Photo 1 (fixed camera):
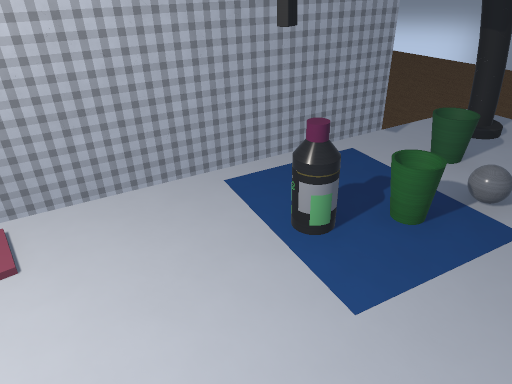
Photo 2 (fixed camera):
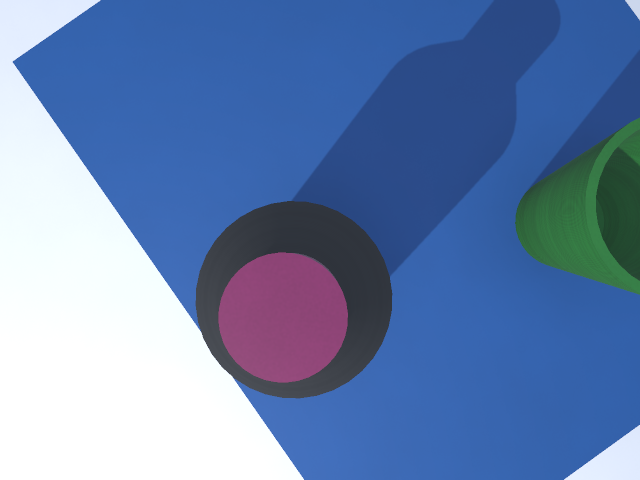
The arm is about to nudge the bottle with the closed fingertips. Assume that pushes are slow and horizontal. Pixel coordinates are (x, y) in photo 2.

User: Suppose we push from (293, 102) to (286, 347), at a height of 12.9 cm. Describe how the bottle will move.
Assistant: It starts to tip over.
